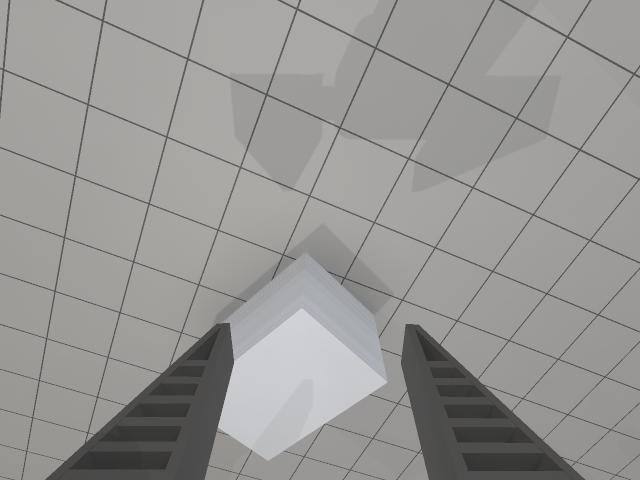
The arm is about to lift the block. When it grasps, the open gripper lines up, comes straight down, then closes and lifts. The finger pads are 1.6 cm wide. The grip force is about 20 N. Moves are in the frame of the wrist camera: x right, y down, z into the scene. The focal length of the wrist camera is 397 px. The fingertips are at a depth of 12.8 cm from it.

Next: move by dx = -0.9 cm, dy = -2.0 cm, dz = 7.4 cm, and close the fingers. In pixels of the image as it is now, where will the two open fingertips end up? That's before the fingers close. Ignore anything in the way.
(247, 265) and (355, 266)

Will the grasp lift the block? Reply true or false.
false
